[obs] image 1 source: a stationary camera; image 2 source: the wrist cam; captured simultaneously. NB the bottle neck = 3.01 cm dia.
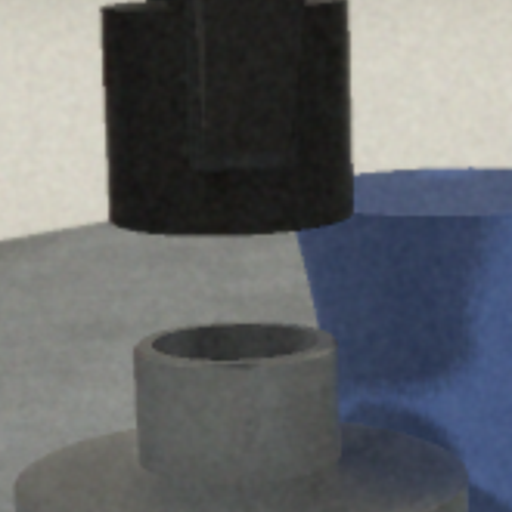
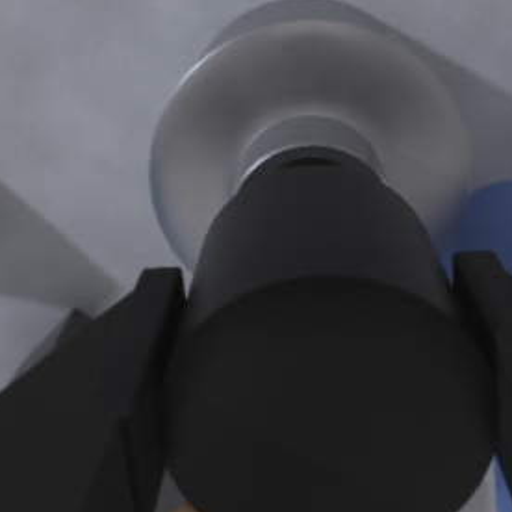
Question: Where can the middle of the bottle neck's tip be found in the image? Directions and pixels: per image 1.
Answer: [235, 341]
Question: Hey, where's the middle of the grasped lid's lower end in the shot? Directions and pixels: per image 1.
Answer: [231, 216]
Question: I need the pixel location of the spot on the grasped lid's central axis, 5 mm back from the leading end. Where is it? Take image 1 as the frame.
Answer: [230, 182]
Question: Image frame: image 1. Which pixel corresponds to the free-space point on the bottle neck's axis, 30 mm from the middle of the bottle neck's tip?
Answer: [228, 139]
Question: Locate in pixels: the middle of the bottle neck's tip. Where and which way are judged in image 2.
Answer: [312, 222]
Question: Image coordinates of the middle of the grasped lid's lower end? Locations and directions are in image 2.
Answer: [316, 276]
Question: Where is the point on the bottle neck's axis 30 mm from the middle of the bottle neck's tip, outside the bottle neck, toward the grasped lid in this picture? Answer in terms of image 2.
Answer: [319, 319]
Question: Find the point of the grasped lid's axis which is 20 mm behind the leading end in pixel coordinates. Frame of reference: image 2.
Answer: [322, 360]
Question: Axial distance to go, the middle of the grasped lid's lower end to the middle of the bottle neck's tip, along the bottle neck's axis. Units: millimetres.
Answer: 18.6 mm
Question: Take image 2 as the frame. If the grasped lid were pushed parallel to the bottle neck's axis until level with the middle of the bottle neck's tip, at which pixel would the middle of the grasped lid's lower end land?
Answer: [312, 222]
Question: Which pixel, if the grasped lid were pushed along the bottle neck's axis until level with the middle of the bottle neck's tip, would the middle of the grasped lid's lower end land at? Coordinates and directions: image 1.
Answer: [235, 341]
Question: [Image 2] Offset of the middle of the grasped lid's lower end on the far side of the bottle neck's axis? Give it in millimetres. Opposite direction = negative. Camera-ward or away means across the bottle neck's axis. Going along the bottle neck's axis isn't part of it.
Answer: 0.0
